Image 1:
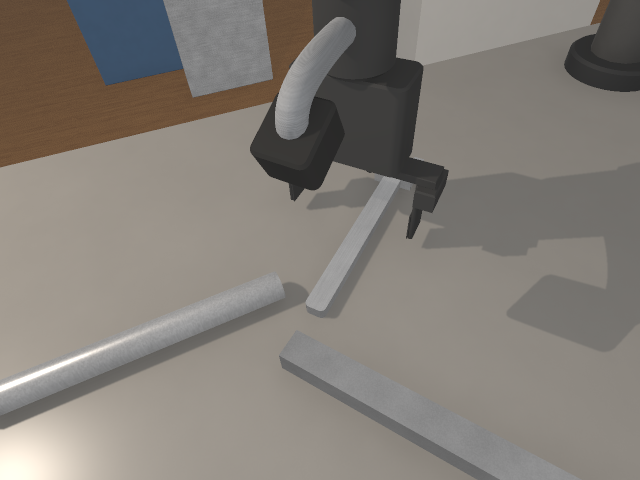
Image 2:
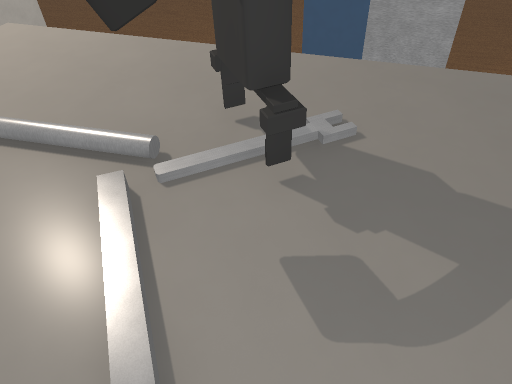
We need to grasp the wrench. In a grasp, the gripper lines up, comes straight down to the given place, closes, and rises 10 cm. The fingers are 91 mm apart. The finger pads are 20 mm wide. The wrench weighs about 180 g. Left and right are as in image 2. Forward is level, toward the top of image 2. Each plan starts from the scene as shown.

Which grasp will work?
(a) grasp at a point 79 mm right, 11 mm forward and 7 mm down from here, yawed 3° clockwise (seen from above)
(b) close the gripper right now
(a)

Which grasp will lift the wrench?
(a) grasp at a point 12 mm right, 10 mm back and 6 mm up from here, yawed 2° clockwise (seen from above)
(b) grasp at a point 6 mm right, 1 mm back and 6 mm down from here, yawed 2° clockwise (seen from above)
(b)

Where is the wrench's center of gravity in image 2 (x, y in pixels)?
[266, 143]
